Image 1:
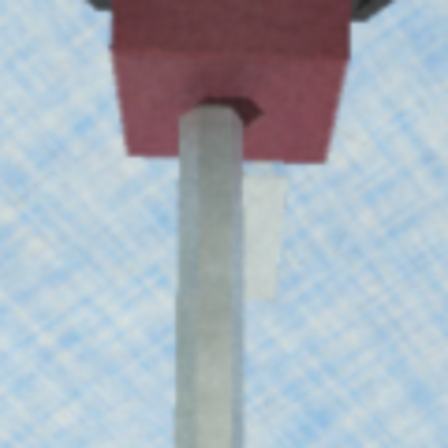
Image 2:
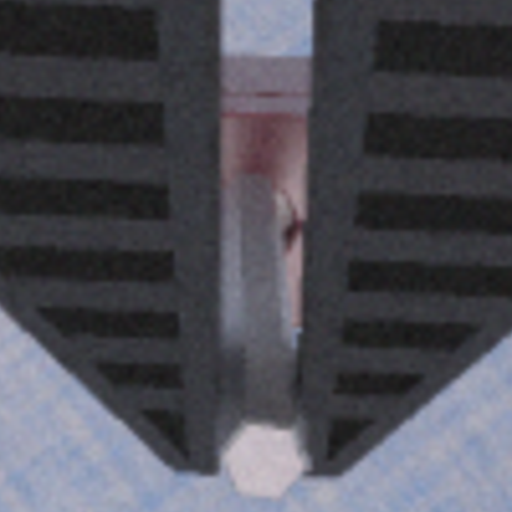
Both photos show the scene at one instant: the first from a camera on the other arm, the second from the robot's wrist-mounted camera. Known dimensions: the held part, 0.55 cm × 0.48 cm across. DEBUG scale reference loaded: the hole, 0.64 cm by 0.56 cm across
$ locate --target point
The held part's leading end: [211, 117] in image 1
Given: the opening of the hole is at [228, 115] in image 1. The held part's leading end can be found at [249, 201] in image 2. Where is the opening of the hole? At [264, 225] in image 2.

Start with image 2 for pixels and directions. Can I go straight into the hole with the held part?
Not yet. Twist the held part 7.7° anticlockwise, as seen from its back end. Shift the held part 1 mm to the right and 2 mm toward the bottom of the picture. Then push it straight in.
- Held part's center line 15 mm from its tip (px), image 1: [210, 282]
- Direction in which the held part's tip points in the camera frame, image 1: [-0.01, -0.96, 0.27]
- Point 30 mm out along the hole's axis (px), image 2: [261, 328]
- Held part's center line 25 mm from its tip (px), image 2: [253, 283]
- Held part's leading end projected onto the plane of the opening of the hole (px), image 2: [249, 197]
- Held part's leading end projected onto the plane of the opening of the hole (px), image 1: [212, 101]
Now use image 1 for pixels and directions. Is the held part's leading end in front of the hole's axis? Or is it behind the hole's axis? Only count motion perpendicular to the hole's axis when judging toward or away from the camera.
In front
